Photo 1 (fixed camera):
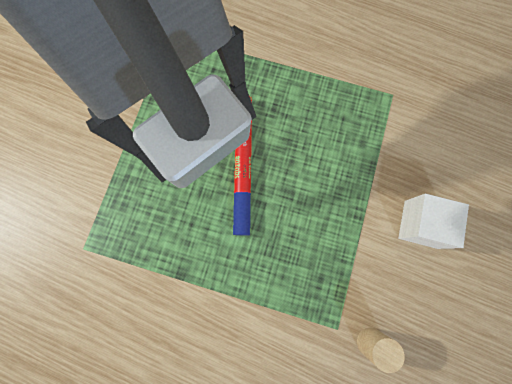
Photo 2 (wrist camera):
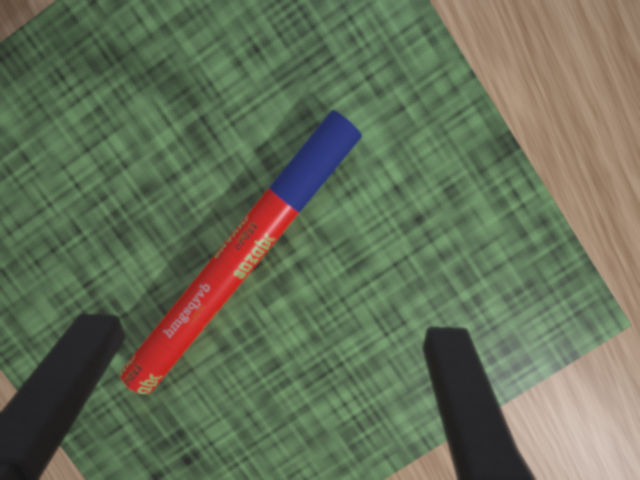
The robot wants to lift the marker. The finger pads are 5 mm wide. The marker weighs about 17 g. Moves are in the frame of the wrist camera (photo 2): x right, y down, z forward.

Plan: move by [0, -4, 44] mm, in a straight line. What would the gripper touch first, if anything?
Nothing

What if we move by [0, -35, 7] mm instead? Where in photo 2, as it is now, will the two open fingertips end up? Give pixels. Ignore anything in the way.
[138, 174] and [415, 184]

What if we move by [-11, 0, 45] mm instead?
[157, 297] and [356, 304]

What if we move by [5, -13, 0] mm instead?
[147, 270] and [447, 281]

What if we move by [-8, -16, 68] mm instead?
[187, 249] and [358, 255]

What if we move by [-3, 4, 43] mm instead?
[176, 311] and [379, 318]

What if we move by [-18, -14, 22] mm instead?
[99, 259] and [339, 268]

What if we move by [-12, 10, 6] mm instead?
[84, 363] and [365, 373]
